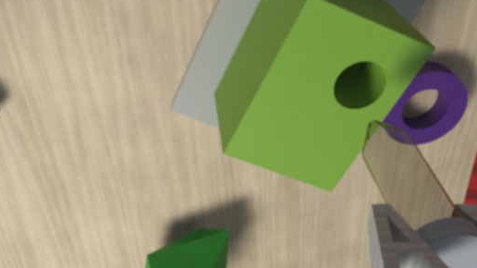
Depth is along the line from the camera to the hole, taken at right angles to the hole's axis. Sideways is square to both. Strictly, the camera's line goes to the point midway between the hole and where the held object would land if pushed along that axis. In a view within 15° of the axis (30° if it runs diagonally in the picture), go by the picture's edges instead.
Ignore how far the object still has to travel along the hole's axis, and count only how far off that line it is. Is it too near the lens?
No

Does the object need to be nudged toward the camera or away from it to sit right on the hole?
Toward it

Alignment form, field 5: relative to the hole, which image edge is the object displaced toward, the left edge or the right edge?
Left edge

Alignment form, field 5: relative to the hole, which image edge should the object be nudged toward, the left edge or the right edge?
Right edge

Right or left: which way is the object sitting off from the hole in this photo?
left

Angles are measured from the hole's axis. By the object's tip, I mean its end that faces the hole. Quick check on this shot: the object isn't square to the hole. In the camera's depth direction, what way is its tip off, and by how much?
Toward the camera, 4°
